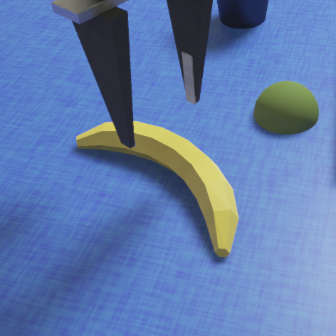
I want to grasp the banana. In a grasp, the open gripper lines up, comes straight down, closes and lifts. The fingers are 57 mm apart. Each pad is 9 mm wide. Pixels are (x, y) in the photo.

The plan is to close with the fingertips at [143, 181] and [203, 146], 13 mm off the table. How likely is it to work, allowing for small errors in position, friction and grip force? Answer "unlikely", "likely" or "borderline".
borderline
